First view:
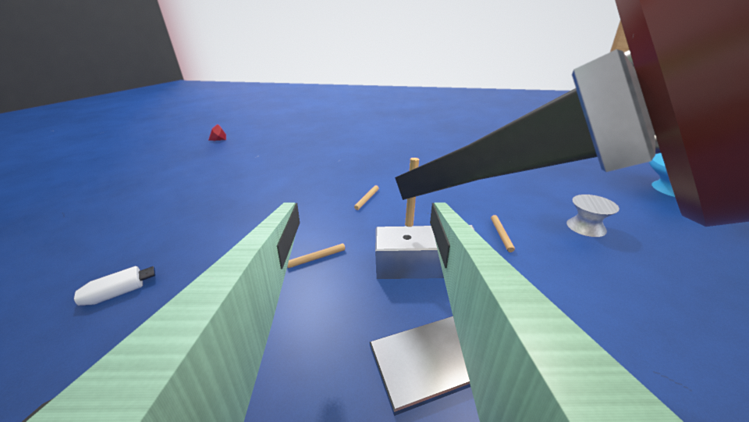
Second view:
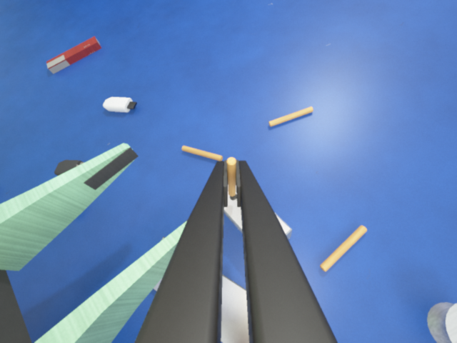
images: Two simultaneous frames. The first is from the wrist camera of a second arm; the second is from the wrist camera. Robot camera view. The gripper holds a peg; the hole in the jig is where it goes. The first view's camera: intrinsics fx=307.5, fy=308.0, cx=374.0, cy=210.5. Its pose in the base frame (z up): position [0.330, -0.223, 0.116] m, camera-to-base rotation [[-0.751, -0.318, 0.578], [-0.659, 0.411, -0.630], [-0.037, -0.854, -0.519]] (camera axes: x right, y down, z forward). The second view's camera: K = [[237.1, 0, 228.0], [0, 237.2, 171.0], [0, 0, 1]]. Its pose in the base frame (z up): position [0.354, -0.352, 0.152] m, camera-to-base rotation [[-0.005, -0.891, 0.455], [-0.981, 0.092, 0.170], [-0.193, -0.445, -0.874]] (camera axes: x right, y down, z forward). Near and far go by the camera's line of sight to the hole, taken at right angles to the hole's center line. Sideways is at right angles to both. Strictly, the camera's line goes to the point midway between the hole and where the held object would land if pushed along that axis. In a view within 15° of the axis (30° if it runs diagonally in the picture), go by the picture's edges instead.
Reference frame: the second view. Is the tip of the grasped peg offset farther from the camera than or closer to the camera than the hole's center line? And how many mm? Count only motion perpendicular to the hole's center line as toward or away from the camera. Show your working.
The second view: leading end at (232, 193), hole at (233, 196)
The first view: leading end at (409, 225), hole at (407, 237)
Let g be the gap along the axis, d the offset away from the second view's camera, and s the offset to the right in the second view
s ≈ 0.2 mm
In the second view it looks 2.1 mm out along the axis: 0.39 g + 0.92 d = 2.1
In the first view it looks 5.9 mm out along the axis: 0.81 g + 0.12 d + 0.58 s = 5.9
Solving: g = 7.3 mm, d = -0.8 mm
=> closer, 0.8 mm

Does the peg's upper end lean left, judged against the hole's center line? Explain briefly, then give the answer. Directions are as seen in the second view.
Leading end at (232, 193)
30 mm back along its center line: (231, 165)
If it were straight, that would be at (220, 169)
The difference has a component of 11.7 px right
At about 2.16 px/mm, that's 11.7 / 2.16 = 5.4 mm
Its upper end leans asin(5.4 / 30) = 10° that way, so its leading end points left
=> no

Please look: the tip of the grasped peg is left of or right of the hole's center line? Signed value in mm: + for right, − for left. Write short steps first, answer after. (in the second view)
Leading end at (232, 193), hole at (233, 196)
Gap along the axis ≈ 7.3 mm
Pushed straight in, it lands at (234, 197)
Its miss has a component of 0.3 px right
Scale that way ≈ 1.67 px/mm
Offset = 0.3 / 1.67 = 0.2 mm
=> 0.2
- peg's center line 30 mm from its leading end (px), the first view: (413, 167)
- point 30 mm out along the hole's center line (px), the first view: (408, 185)
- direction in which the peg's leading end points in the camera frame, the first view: [-0.04, 0.93, 0.37]
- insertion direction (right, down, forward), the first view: [0.04, 0.85, 0.52]
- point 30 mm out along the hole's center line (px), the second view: (222, 175)
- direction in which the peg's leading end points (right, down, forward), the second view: [0.02, 0.50, 0.86]
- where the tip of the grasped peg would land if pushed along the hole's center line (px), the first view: (408, 237)

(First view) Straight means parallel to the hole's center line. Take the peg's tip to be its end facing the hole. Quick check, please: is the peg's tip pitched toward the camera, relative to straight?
Yes

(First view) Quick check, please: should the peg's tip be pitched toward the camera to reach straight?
No
